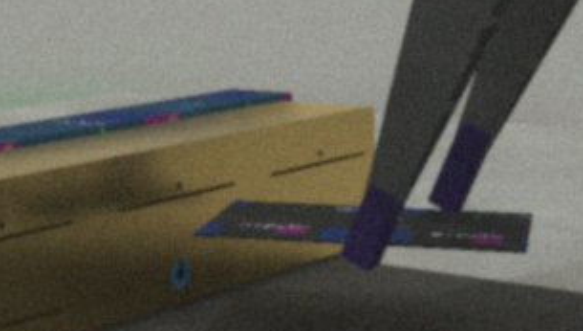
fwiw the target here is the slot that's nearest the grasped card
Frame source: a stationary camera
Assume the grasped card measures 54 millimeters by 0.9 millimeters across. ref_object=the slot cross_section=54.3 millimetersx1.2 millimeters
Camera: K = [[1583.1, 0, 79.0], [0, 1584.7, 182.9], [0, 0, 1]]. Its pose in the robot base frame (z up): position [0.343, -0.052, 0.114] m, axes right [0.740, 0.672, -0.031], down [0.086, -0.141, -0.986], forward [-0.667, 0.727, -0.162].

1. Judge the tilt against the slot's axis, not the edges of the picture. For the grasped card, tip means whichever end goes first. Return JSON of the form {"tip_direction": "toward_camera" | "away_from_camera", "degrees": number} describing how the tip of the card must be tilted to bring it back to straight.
{"tip_direction": "away_from_camera", "degrees": 25}

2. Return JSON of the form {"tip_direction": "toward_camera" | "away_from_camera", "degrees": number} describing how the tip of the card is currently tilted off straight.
{"tip_direction": "toward_camera", "degrees": 25}

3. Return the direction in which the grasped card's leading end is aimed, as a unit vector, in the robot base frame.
[-0.91, -0.42, 0.02]

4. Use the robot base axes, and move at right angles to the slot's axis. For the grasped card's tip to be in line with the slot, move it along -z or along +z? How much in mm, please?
3.6 mm +z

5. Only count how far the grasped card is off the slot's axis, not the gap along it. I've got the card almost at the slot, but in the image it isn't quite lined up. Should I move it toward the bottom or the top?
top

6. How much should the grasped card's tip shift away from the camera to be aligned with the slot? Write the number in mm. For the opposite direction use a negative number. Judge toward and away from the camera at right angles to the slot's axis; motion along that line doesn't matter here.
3.8

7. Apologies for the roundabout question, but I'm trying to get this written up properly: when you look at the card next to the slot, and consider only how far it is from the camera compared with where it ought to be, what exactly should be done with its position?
Move it farther from the camera

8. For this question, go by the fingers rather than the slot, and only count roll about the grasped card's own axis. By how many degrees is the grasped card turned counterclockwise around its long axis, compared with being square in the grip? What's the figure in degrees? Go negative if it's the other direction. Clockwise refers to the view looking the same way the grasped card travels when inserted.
-4

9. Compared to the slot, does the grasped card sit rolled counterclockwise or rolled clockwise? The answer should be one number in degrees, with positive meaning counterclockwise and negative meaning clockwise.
-1

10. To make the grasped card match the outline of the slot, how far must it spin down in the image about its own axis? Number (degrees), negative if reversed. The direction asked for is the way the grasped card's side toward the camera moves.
1

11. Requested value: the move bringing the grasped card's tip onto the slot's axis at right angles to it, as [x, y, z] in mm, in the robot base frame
[0.0, 4.7, 3.6]
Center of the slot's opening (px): (178, 196)
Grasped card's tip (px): (215, 217)
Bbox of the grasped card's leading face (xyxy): [194, 200, 233, 235]
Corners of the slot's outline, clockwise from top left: (120, 208), (232, 182), (232, 186), (120, 212)
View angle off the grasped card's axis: 78 deg
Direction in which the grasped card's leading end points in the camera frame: [-0.95, -0.04, 0.30]
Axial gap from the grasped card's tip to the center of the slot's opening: 16.8 mm
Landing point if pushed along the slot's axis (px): (168, 211)
